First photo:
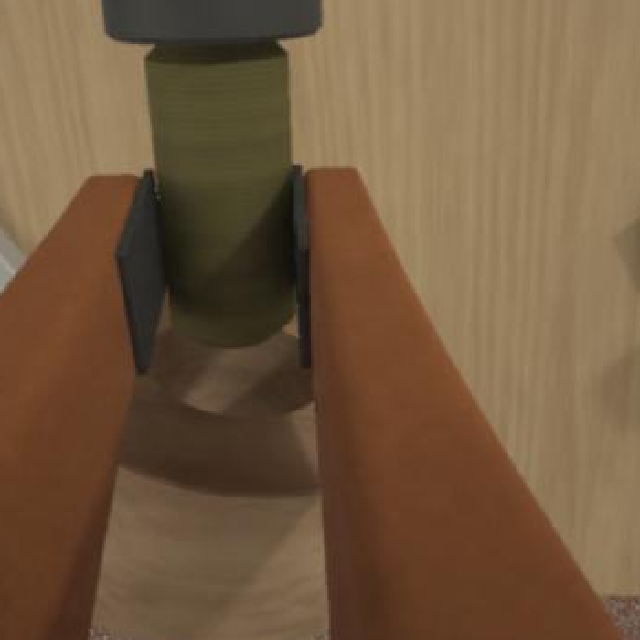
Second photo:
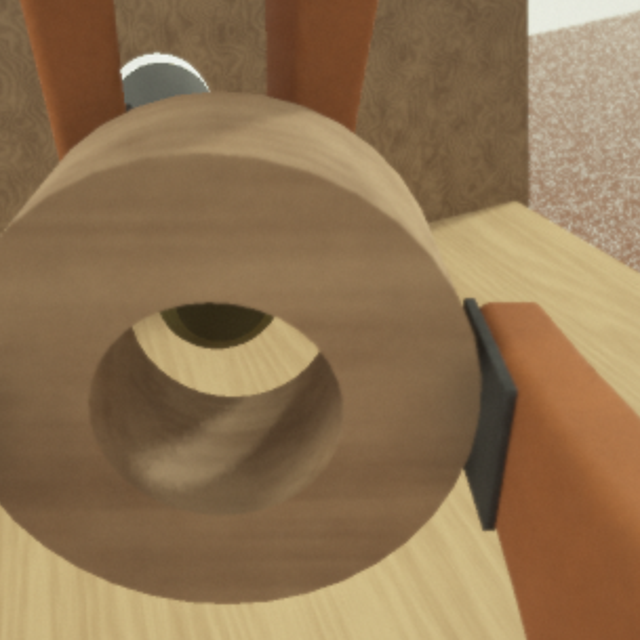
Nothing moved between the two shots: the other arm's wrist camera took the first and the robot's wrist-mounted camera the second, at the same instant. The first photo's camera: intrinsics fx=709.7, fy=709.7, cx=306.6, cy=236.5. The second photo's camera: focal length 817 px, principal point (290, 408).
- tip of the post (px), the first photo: (234, 326)
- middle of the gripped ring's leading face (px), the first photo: (238, 362)
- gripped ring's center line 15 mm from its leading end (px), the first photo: (221, 465)
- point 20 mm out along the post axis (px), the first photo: (243, 467)
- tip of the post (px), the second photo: (222, 299)
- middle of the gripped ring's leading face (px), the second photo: (230, 310)
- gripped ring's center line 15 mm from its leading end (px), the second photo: (221, 384)
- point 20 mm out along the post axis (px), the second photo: (253, 390)
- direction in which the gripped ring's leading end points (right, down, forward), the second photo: [-0.01, -0.54, 0.84]
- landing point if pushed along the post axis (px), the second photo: (224, 293)
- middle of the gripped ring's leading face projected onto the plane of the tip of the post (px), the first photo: (236, 329)

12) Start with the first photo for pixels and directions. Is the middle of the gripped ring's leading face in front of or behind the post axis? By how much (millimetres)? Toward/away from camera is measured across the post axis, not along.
1 mm in front

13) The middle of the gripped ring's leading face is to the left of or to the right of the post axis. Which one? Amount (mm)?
0 mm

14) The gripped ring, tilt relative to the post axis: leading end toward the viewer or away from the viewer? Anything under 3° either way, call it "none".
none
